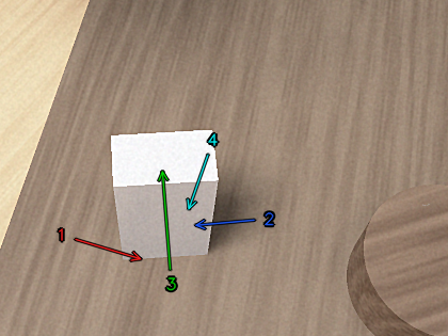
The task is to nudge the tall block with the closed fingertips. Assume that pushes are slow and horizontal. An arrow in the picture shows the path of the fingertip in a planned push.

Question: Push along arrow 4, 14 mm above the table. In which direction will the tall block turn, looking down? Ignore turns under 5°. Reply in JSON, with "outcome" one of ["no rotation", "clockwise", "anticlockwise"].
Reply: {"outcome": "clockwise"}
